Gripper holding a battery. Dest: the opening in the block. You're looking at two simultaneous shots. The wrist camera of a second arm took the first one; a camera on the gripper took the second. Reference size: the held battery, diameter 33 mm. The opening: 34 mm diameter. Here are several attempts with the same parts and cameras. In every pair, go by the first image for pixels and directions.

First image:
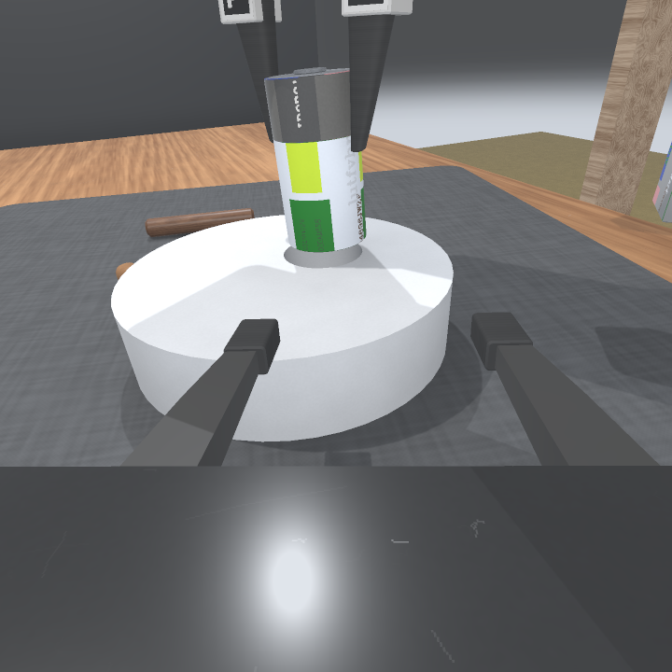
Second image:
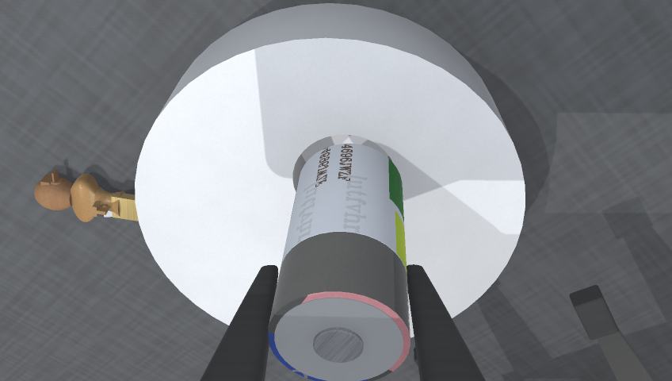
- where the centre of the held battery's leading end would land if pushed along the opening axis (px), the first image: (328, 251)
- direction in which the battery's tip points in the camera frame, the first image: [0.09, 0.84, 0.53]

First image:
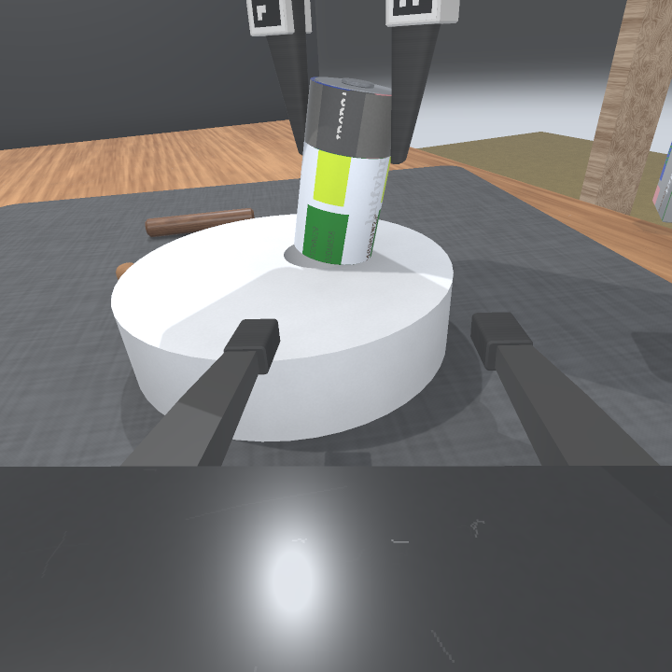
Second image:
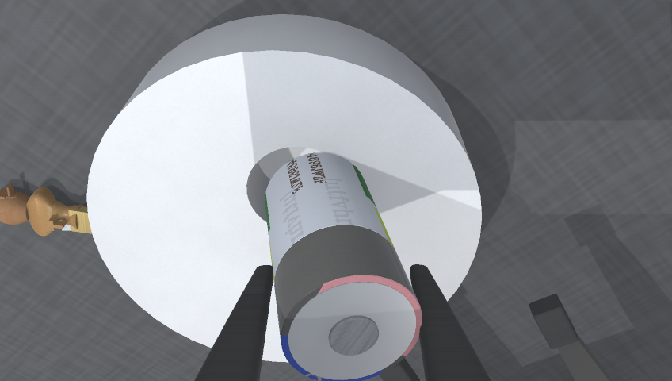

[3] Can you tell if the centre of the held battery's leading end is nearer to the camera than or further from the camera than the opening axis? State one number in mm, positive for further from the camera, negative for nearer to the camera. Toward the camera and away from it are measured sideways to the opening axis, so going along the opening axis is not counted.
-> -3.7
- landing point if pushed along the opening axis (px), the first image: (333, 254)
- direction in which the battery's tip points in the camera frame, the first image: [-0.14, 0.82, 0.56]

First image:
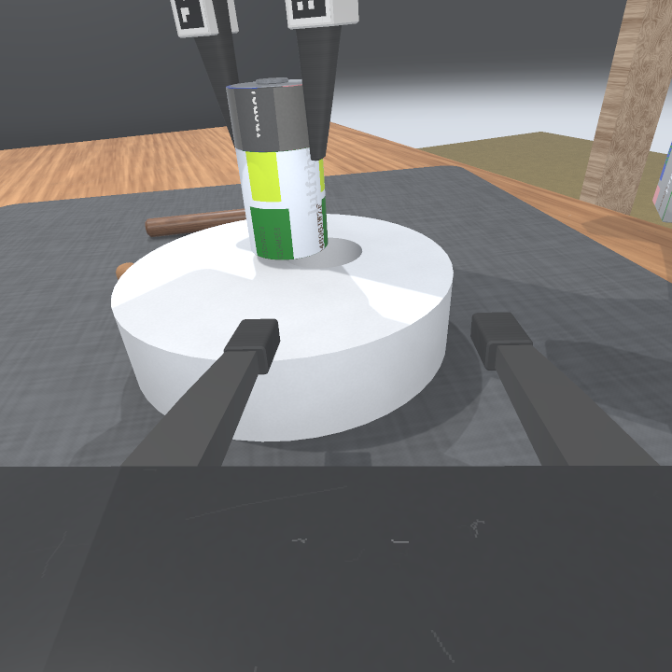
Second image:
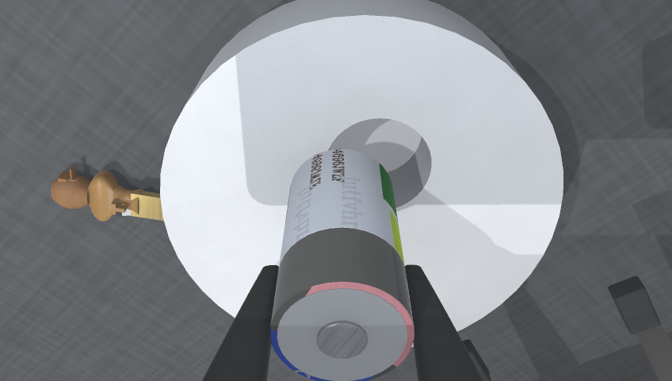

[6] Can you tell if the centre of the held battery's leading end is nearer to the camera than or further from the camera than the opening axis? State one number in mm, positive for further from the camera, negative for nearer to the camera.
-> 1.4
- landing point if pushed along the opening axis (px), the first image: (290, 253)
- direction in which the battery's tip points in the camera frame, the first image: [0.05, 0.84, 0.54]
